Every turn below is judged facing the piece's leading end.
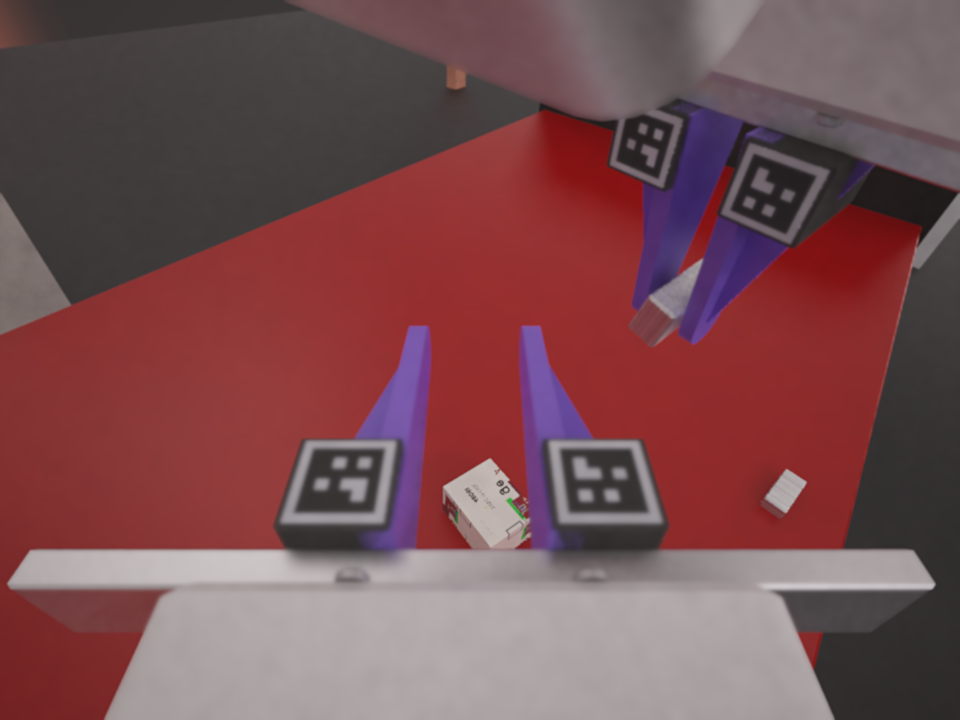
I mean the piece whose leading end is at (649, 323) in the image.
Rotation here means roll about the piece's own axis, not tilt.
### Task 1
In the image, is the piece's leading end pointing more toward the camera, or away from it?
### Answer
toward

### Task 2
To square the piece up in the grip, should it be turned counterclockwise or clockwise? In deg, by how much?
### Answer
14° counterclockwise
